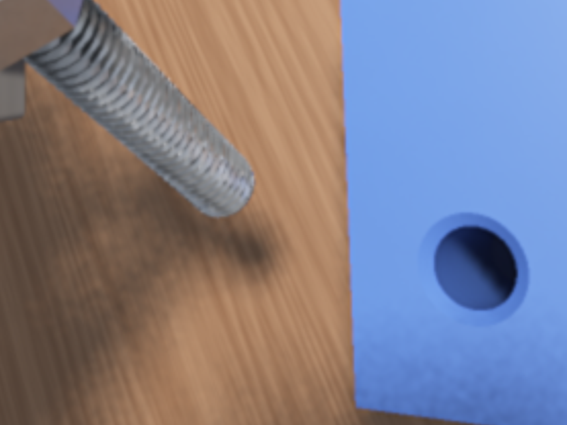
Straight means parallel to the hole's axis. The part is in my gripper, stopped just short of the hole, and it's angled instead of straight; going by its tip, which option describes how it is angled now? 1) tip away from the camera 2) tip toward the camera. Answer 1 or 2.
1

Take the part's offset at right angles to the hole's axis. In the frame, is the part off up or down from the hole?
up

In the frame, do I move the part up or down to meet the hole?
down

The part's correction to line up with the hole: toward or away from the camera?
Toward

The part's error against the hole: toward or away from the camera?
Away

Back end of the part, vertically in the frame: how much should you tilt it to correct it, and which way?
20°, down
